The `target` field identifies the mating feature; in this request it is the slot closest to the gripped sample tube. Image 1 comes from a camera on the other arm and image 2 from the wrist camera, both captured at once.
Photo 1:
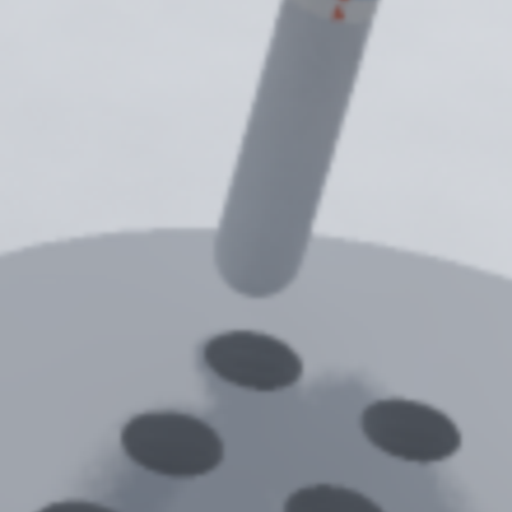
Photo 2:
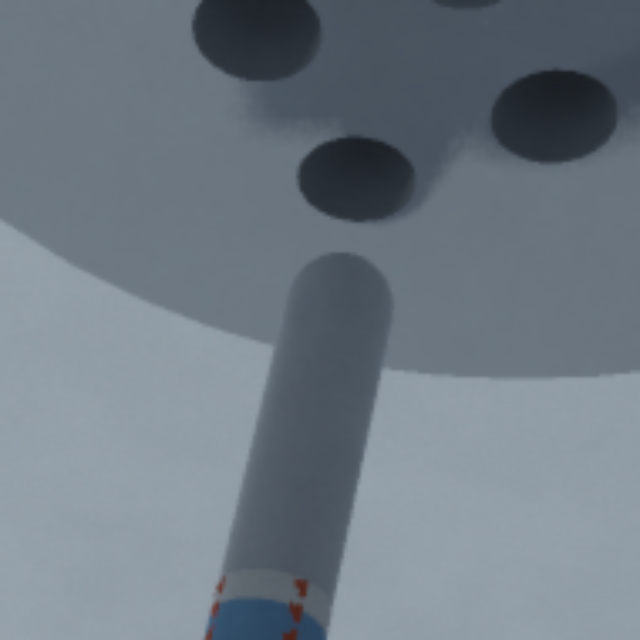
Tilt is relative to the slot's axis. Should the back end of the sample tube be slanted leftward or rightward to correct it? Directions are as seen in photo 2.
It should be slanted rightward.
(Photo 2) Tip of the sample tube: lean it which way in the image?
Left
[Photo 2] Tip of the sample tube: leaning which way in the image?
Right
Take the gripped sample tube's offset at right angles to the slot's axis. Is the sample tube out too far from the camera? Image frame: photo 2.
Yes
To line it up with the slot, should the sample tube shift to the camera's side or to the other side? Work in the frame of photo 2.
the camera's side
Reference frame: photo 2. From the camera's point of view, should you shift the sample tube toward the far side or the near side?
The near side
